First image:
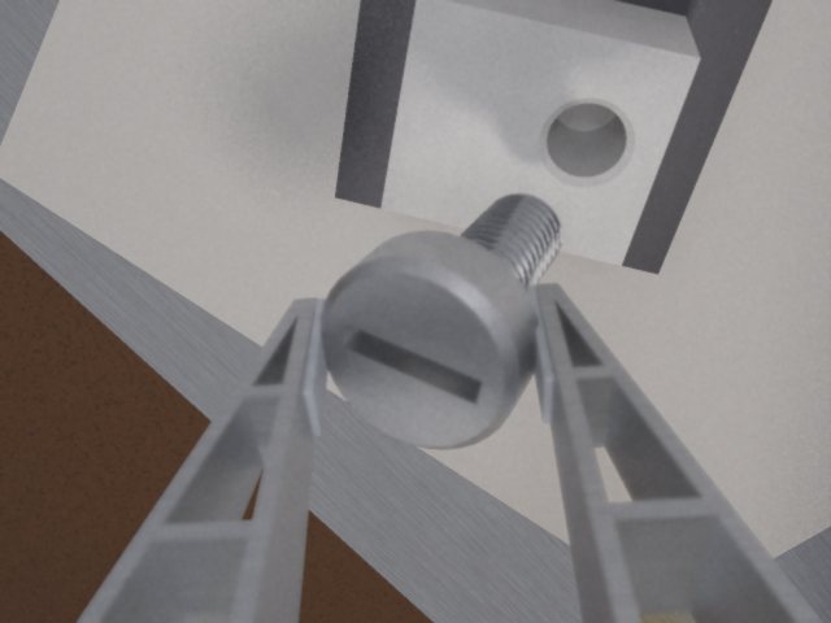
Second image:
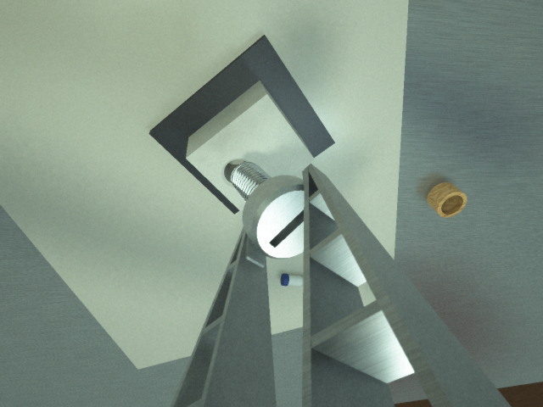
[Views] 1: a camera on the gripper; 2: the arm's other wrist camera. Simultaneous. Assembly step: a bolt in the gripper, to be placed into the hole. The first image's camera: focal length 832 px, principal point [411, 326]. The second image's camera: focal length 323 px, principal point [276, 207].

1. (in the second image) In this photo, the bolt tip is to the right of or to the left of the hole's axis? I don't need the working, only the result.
right
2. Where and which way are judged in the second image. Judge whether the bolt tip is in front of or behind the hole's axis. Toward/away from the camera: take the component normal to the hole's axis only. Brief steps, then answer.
The second image: leading end at [246, 176], hole at [238, 173]
The first image: leading end at [523, 231], hole at [586, 144]
Let g be the gap along the axis, d the offset away from the second image's camera, and s the offset to the right in the second image
s ≈ 4.8 mm
In the second image it looks 2.5 mm out along the axis: 0.47 g + 0.88 d - 0.02 s = 2.5
In the first image it looks 19.2 mm out along the axis: 0.38 g - 0.63 d - 0.68 s = 19.2
Solving: g = 33.9 mm, d = -15.2 mm
Answer: in front
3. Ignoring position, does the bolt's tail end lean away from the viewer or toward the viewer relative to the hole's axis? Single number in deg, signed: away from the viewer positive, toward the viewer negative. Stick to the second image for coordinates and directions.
-5
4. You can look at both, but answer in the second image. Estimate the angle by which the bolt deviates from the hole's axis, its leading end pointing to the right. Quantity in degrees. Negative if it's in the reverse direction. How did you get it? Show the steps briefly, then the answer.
Leading end at [246, 176]
50 mm back along its center line: [279, 212]
If it were straight, that would be at [255, 226]
The difference has a component of 26.2 px to the right
At about 2.07 px/mm, that's 26.2 / 2.07 = 12.7 mm
Its tail end leans asin(12.7 / 50) = 15° that way, so its leading end points to the left
Answer: -15
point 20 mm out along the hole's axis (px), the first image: [586, 177]
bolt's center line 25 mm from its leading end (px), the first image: [486, 274]
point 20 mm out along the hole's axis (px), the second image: [240, 187]
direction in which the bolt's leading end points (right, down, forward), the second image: [-0.40, -0.42, 0.81]
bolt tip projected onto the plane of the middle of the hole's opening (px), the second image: [241, 153]
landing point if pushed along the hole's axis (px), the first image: [530, 171]
